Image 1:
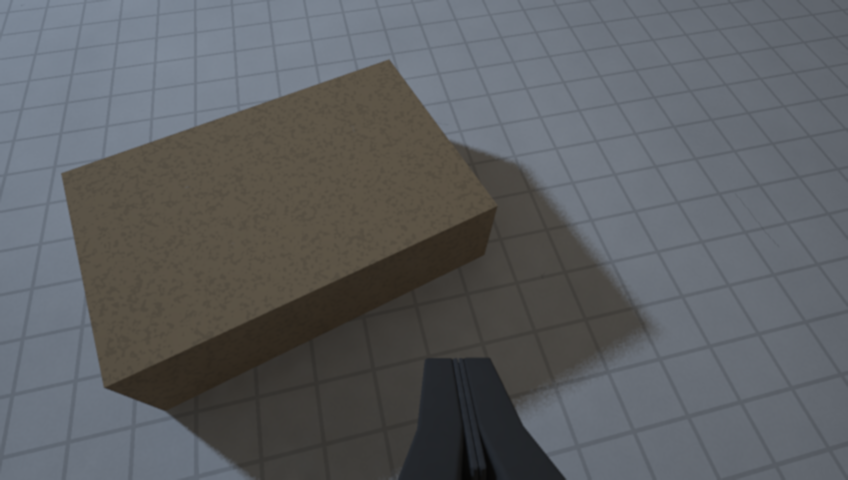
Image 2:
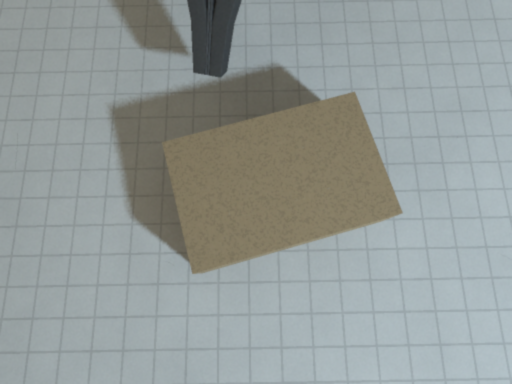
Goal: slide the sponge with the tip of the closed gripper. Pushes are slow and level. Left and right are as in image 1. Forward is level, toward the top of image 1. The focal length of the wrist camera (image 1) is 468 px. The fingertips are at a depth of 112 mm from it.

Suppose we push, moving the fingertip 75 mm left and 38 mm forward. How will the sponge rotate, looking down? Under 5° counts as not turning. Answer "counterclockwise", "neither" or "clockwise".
clockwise

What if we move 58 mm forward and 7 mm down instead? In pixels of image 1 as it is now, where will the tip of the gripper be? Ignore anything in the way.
[449, 204]

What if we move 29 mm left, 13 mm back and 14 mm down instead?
[338, 454]
